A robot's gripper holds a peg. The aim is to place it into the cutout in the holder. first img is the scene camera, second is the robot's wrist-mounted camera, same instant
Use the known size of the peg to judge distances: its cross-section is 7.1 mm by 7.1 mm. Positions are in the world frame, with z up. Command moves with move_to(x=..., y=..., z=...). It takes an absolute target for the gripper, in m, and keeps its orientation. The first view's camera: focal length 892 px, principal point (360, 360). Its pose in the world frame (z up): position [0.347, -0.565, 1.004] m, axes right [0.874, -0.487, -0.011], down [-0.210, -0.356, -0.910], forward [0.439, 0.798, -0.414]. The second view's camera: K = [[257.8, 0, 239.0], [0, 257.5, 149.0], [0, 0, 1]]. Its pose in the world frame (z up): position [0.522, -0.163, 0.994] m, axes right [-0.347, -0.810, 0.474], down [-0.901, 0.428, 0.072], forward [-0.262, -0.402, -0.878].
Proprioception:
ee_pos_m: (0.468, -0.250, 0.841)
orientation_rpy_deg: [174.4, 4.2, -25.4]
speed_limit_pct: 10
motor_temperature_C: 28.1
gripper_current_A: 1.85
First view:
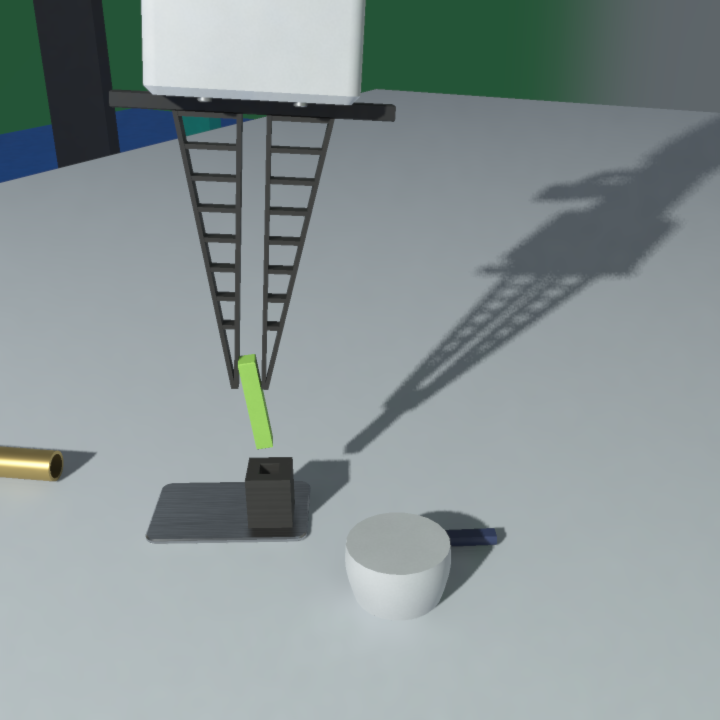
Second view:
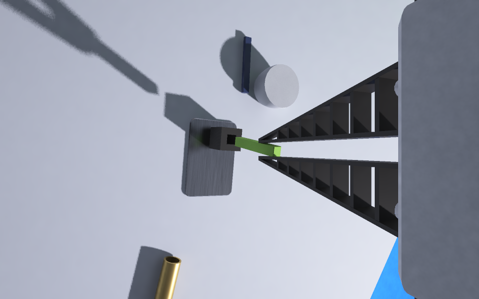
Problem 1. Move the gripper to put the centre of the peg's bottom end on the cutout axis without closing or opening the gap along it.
move_to(x=0.469, y=-0.250, z=0.841)
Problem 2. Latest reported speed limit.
10%
